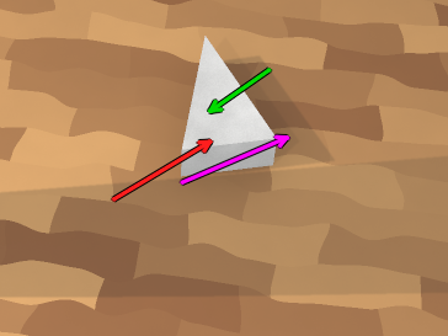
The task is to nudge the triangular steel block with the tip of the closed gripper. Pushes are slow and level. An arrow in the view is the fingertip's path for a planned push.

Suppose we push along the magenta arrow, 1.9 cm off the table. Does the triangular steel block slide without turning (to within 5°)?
No.
